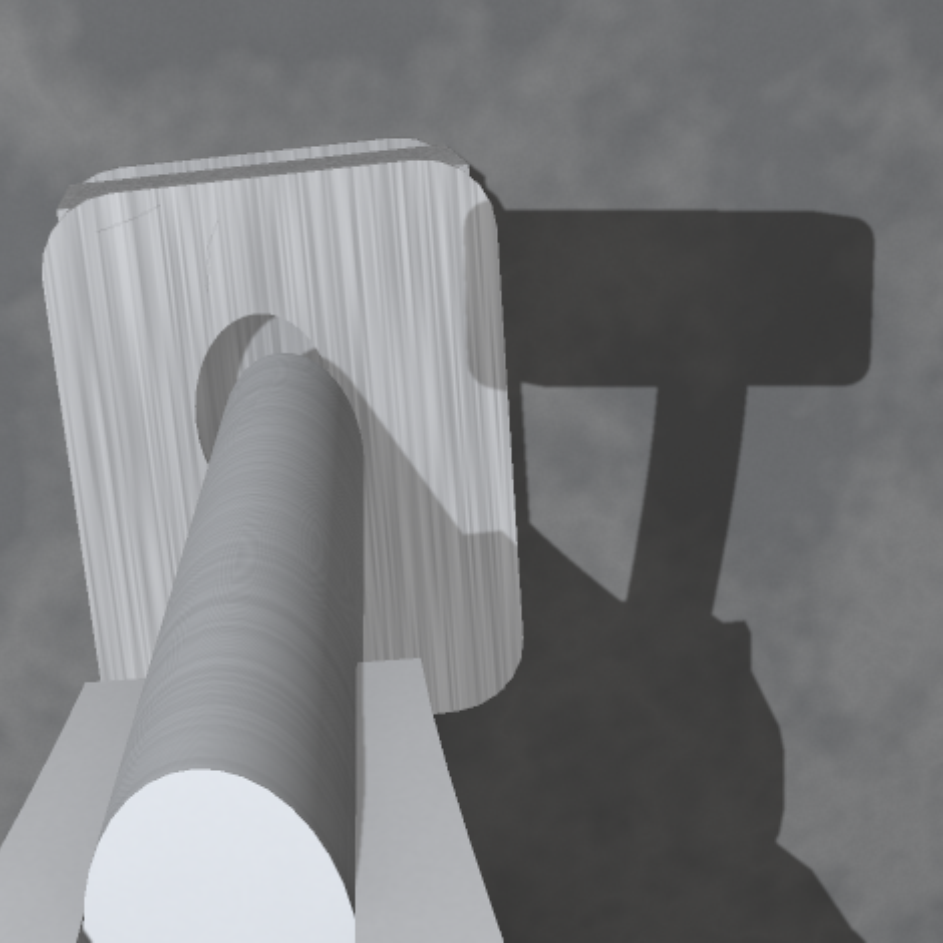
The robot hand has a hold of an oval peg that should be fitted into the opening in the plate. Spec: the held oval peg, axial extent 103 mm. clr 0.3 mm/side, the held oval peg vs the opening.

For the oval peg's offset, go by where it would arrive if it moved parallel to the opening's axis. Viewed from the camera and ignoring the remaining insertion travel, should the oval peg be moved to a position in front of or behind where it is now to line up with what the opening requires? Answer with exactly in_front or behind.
in_front
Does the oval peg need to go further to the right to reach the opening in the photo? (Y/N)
N
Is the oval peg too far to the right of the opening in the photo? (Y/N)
Y
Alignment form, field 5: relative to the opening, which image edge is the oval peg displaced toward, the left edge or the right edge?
Right edge
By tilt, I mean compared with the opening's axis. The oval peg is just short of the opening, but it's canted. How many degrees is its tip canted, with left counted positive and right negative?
-7°
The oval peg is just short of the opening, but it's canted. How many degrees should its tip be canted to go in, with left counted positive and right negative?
+7°
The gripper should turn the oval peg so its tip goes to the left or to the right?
So the tip goes to the left.
